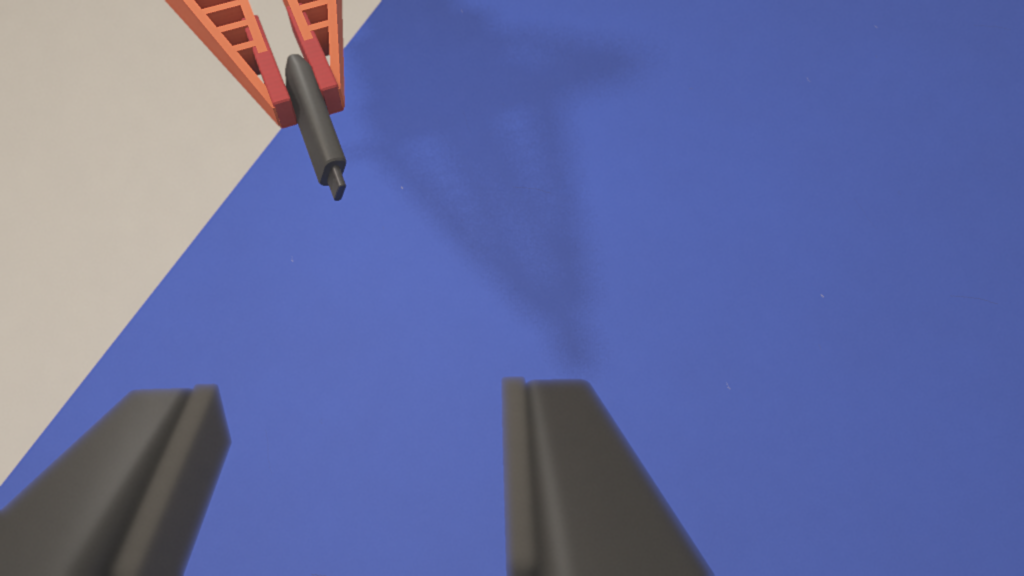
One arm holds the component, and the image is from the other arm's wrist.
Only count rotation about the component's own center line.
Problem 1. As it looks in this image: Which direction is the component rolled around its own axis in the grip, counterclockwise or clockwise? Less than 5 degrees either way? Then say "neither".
Clockwise
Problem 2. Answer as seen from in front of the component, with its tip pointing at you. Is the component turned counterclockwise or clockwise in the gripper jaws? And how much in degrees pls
Clockwise, 19 degrees
